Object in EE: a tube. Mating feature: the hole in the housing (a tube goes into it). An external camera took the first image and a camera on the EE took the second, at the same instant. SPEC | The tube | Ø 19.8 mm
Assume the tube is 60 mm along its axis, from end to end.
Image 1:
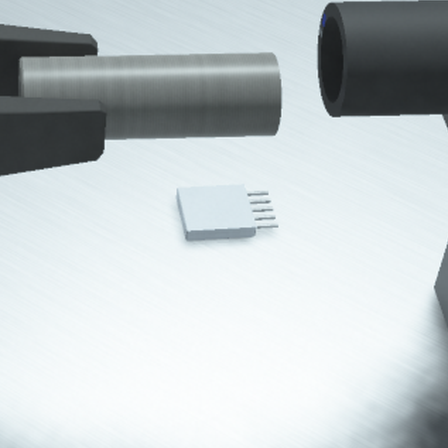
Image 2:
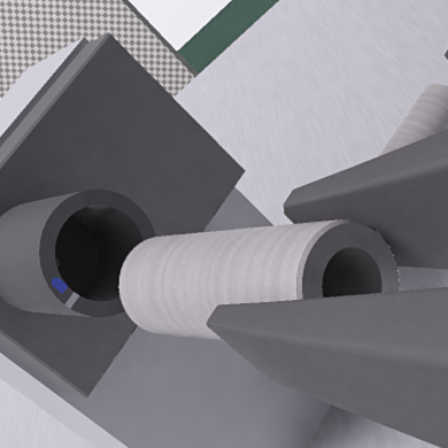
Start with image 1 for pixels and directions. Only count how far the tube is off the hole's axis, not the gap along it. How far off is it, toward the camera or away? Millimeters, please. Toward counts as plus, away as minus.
-7.1 mm

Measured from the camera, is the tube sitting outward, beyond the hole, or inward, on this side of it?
Outward

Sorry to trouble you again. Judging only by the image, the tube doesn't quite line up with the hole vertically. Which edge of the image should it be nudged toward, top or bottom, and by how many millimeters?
Top, 7.8 mm
